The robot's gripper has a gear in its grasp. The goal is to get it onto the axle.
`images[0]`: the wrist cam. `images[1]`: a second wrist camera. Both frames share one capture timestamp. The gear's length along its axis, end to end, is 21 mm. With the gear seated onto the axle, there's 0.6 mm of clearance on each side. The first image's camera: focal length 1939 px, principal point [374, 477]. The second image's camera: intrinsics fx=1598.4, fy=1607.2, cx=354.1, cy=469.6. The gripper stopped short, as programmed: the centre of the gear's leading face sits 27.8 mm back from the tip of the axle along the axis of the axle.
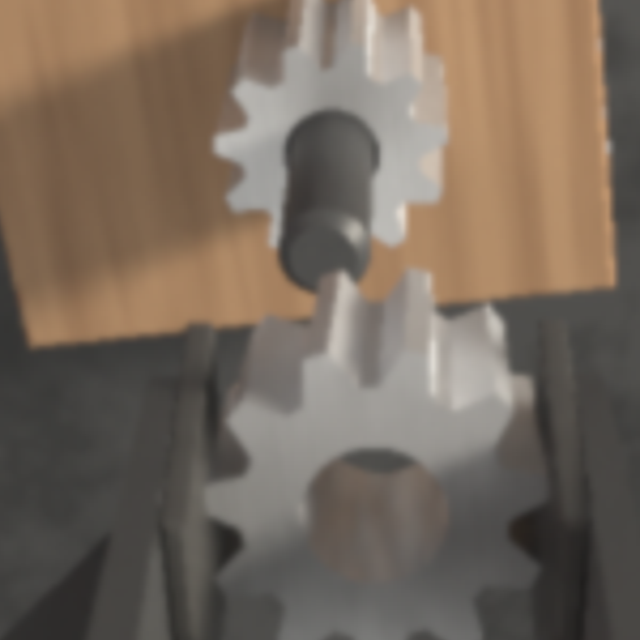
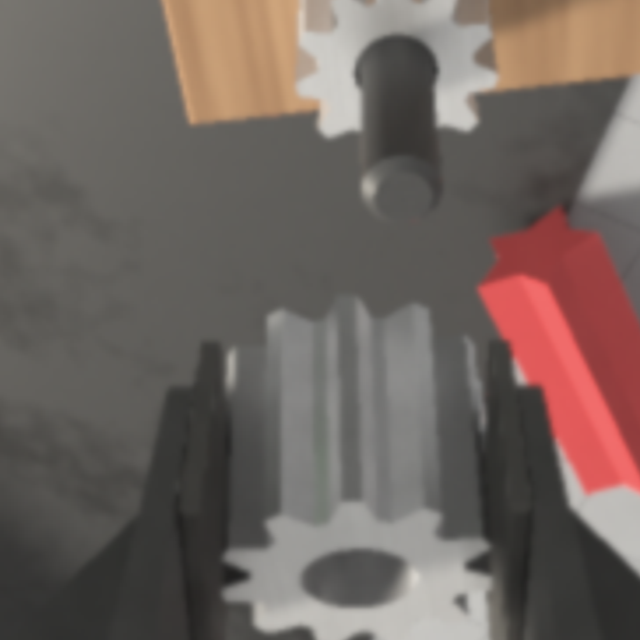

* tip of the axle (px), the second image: [402, 197]
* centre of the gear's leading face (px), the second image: [352, 380]

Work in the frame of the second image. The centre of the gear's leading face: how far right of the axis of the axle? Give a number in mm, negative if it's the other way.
-5
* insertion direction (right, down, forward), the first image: [0.01, -0.52, 0.86]
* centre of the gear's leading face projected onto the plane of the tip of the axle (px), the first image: [383, 257]
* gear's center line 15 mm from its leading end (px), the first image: [376, 485]
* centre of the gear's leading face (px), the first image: [381, 413]
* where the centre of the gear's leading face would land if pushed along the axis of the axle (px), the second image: [350, 198]
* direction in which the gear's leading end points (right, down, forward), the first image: [0.02, -0.35, 0.94]
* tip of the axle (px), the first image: [323, 258]

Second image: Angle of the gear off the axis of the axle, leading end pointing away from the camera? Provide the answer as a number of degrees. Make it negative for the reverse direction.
-11

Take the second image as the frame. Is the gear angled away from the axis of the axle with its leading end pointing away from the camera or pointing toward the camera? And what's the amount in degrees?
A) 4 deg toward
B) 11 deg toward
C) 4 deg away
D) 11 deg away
B
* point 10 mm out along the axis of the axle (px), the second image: [405, 257]
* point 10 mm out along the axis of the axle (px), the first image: [319, 309]

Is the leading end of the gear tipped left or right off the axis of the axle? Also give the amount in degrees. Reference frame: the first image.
1 deg right

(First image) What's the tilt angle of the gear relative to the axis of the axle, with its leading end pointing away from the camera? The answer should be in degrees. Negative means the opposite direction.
10
